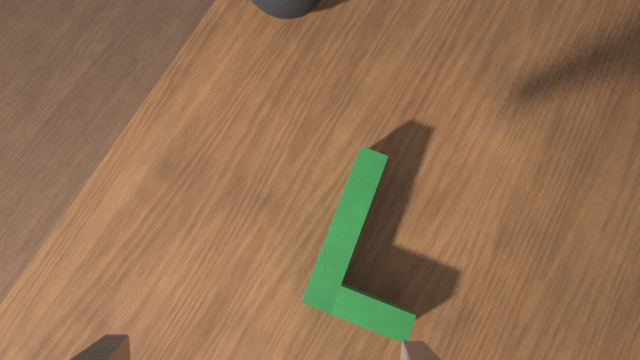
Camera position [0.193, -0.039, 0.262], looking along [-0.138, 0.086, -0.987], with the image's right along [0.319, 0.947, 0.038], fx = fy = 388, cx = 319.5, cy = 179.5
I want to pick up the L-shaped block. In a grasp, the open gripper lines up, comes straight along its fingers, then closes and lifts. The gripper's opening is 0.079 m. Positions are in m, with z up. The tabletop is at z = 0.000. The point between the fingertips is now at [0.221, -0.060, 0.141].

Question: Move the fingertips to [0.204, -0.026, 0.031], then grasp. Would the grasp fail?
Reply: Yes.

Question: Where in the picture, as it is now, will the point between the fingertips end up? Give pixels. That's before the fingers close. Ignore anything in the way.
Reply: [331, 254]

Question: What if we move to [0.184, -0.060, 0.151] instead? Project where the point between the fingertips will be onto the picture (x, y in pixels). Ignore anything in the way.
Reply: [223, 236]

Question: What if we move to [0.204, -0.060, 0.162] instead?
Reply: [237, 314]

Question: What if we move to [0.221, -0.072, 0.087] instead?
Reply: [251, 330]
